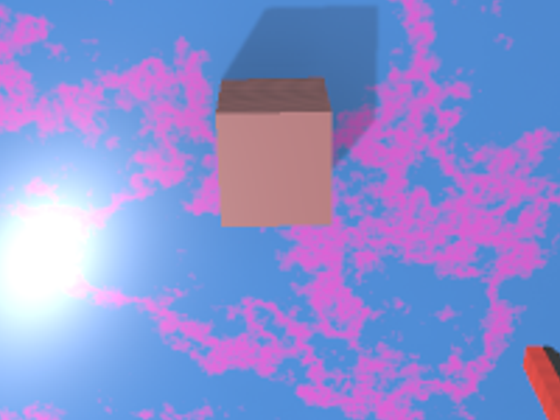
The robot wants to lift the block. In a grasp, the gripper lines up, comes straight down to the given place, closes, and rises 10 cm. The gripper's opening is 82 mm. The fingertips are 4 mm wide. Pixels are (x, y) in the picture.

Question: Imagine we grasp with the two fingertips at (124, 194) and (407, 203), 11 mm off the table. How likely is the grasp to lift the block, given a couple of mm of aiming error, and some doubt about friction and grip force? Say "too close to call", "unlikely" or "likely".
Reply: too close to call
